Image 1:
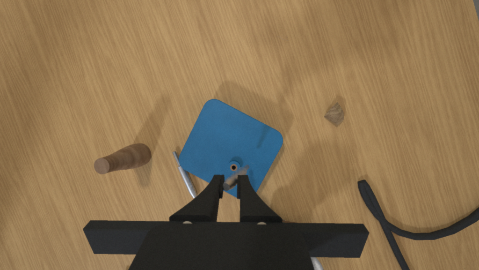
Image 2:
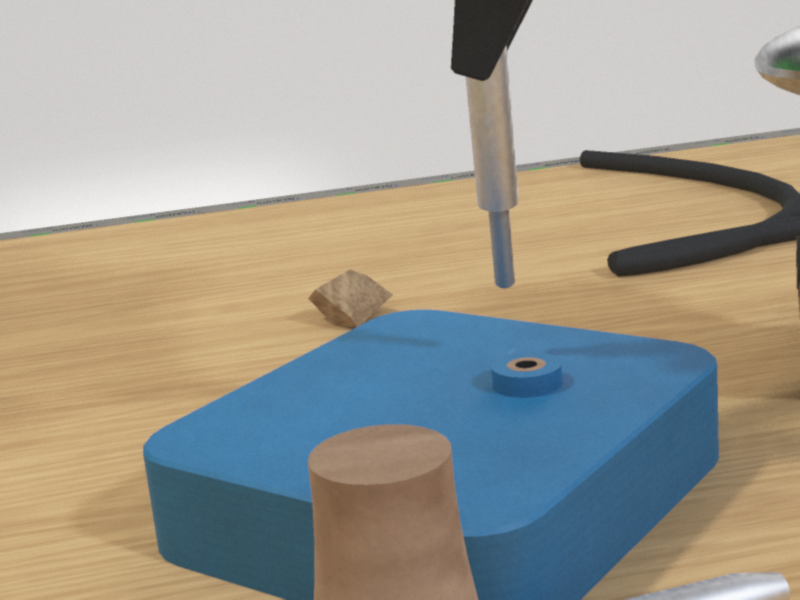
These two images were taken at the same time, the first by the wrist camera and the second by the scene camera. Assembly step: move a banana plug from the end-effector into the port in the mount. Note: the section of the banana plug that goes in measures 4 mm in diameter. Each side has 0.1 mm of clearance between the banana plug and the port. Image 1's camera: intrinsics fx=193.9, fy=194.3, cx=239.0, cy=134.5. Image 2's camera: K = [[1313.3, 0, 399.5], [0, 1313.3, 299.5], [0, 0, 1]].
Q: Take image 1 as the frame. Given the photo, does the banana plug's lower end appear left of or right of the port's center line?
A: Right
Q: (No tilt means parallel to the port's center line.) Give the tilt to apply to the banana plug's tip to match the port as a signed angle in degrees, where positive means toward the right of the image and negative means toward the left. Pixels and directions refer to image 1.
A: -12°
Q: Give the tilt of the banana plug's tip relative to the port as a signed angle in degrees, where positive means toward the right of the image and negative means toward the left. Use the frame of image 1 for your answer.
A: +12°
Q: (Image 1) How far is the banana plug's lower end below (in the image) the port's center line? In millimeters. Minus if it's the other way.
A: -4.1
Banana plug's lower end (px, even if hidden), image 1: (247, 166)
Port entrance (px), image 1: (233, 167)
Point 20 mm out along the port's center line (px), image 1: (231, 173)
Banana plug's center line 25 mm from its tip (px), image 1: (240, 173)
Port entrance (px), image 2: (526, 364)
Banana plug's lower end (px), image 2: (505, 284)
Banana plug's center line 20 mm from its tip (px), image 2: (497, 193)
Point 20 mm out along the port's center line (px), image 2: (519, 262)
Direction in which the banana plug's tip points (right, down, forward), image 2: [0.11, 0.86, 0.49]
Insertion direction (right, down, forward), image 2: [0.09, 0.95, 0.30]
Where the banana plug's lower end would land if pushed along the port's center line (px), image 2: (508, 339)
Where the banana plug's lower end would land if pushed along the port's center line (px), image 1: (248, 163)
